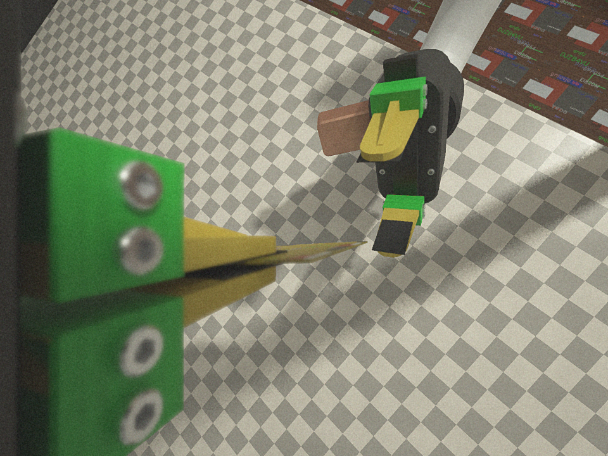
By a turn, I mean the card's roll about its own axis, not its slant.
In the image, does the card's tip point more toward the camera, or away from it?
away
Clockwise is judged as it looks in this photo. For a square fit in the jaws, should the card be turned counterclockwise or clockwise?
clockwise
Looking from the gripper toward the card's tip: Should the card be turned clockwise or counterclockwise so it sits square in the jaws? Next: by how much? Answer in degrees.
clockwise, 4°
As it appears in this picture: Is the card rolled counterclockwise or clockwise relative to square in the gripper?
counterclockwise
